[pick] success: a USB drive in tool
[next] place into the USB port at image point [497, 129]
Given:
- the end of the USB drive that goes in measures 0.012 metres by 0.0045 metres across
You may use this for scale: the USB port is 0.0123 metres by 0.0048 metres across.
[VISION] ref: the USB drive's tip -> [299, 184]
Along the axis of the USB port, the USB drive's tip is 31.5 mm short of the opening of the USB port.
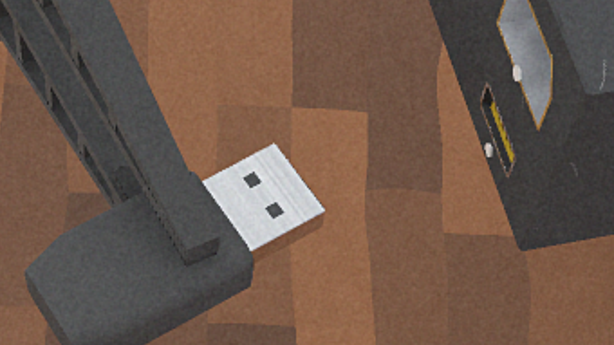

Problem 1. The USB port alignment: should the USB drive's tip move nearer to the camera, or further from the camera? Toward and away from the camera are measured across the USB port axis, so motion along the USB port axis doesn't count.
further

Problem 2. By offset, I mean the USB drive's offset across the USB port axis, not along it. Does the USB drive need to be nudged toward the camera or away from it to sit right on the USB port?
Away from it

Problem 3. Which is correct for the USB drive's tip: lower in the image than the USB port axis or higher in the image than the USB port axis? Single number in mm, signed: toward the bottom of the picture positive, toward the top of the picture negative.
+2.6

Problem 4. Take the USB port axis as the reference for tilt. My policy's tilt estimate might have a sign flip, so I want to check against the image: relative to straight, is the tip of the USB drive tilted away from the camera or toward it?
The tip is tilted away from the camera.

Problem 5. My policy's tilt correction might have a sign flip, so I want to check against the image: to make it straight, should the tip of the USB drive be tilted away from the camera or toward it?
The tip should be tilted toward the camera.

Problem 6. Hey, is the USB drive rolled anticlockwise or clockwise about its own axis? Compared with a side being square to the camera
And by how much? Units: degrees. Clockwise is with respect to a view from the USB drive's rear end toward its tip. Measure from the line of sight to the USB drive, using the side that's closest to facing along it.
25° anticlockwise

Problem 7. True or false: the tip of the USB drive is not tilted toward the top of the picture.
False

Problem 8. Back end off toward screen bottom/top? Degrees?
Toward screen bottom, 17°

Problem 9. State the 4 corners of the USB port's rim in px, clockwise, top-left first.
[487, 84], [514, 157], [507, 175], [481, 104]

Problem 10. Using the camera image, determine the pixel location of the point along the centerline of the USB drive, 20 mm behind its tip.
[167, 254]

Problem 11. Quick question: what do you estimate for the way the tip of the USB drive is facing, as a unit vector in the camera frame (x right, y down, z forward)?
[0.85, -0.46, 0.24]

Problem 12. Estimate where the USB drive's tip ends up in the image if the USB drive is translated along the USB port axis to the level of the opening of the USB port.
[530, 143]

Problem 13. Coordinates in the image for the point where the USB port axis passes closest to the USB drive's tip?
[279, 167]

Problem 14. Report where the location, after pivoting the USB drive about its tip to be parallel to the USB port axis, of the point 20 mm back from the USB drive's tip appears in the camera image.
[148, 210]

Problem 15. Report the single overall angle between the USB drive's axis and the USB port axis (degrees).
19
